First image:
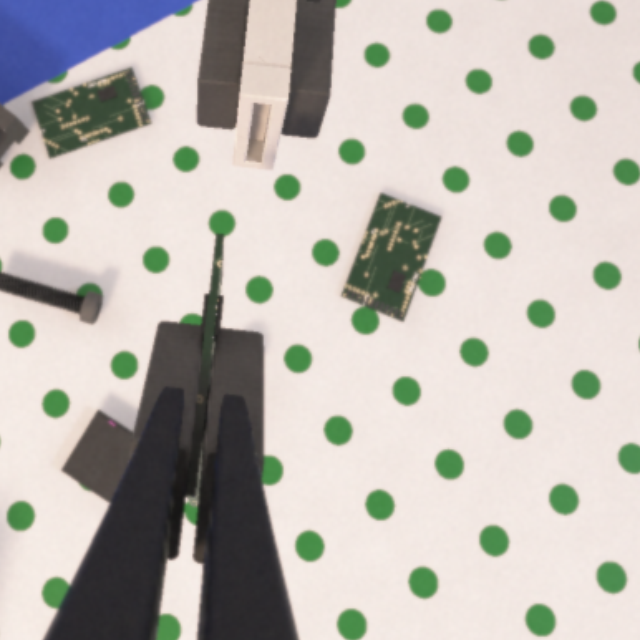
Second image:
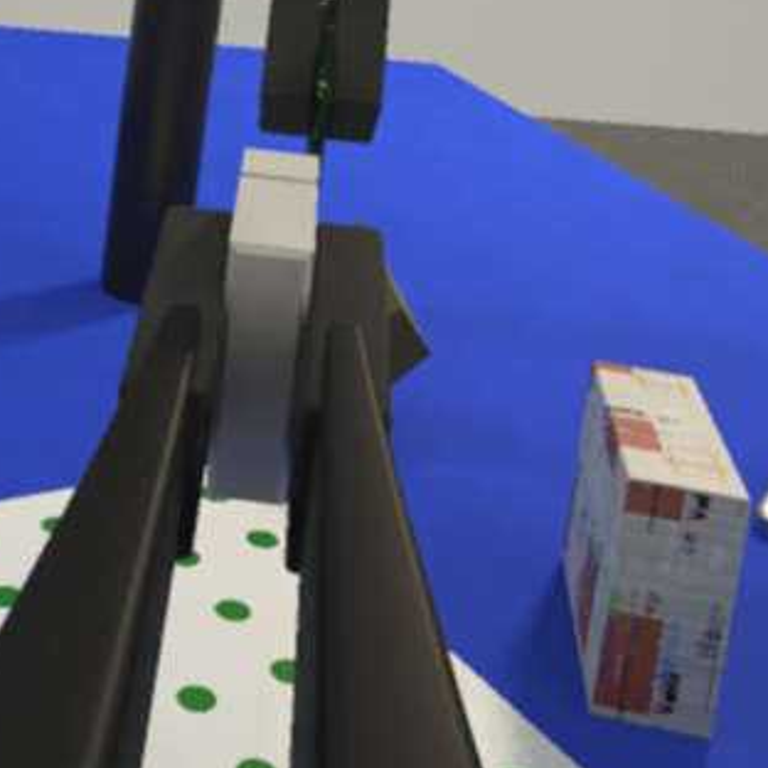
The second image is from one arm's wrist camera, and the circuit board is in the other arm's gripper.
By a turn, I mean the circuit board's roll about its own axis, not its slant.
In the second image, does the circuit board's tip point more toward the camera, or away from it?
Toward
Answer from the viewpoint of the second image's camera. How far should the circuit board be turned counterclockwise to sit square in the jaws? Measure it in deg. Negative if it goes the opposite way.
2
